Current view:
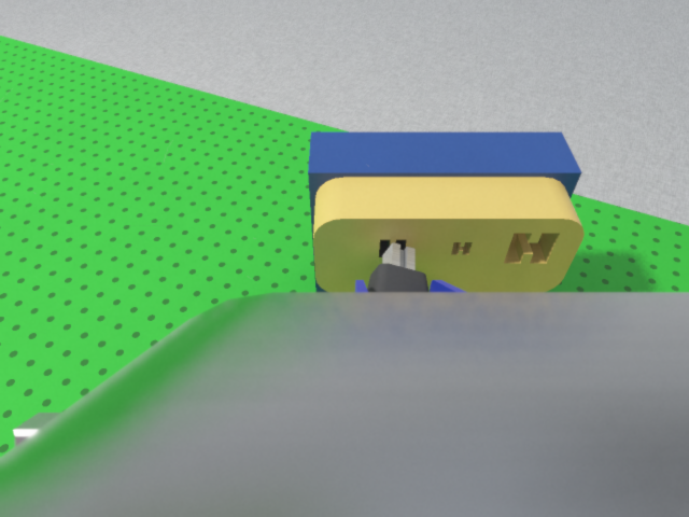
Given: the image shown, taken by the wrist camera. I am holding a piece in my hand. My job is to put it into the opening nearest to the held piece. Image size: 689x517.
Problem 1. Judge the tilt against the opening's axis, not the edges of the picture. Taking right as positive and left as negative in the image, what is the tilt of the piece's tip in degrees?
6°
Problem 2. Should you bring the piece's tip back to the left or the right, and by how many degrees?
The left, 6°
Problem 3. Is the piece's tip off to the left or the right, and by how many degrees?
The right, 6°
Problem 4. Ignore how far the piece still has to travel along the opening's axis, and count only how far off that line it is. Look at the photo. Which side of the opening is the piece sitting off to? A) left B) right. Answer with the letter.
B
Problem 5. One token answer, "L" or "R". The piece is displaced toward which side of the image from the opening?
R
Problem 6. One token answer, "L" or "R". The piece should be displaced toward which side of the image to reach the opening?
L
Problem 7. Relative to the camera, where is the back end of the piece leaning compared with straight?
Away from the camera
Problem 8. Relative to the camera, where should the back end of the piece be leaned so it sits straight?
Toward the camera
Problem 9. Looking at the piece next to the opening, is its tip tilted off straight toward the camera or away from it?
Its tip is tilted off toward the camera.
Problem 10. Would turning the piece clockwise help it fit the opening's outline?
No.
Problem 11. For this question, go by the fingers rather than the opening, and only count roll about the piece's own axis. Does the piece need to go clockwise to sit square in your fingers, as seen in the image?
No
